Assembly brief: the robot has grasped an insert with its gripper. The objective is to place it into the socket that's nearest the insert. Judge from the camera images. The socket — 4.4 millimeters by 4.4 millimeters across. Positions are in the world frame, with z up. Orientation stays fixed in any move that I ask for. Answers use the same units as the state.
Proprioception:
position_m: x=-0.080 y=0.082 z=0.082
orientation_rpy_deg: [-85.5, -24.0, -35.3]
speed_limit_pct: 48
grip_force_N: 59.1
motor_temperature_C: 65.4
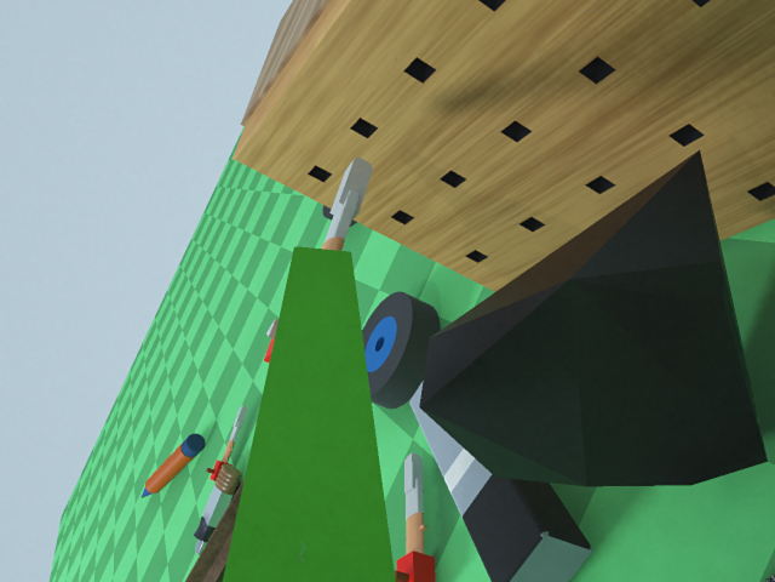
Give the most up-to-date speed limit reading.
48%
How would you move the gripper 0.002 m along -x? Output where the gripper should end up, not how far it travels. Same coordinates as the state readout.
x=-0.082 y=0.082 z=0.082
